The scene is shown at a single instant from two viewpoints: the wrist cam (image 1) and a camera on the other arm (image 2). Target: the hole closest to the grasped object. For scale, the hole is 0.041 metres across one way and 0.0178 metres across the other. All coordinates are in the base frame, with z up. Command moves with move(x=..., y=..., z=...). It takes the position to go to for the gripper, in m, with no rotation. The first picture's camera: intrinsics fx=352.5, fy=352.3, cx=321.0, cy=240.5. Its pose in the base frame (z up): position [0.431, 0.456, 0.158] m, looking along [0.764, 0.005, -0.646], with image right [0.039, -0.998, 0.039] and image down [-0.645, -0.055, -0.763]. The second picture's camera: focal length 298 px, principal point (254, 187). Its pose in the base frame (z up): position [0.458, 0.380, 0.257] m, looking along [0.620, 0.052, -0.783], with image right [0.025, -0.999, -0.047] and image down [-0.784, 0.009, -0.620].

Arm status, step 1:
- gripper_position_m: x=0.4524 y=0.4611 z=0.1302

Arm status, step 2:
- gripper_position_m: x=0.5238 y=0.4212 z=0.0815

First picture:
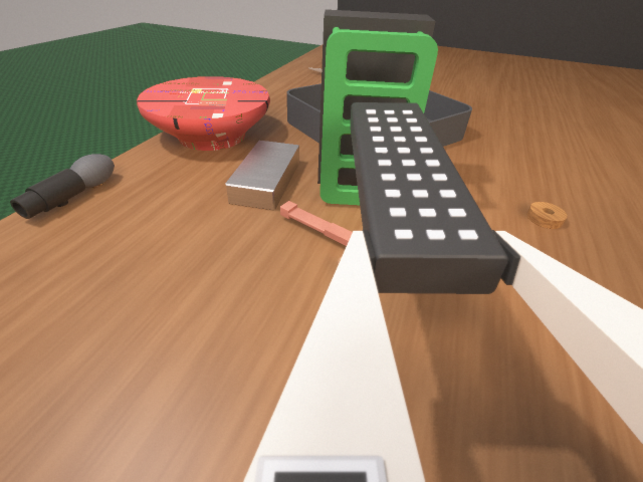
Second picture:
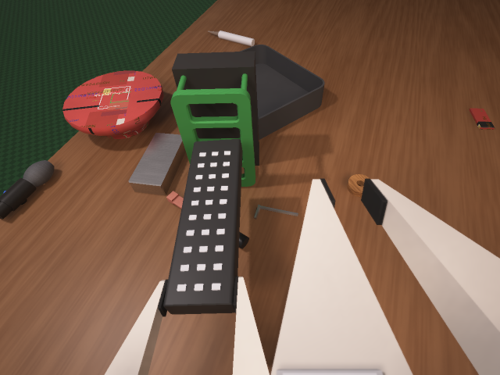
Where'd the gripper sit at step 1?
x=0.4524 y=0.4611 z=0.1302

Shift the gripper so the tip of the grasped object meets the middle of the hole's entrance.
move(x=0.5415, y=0.4246, z=0.0775)
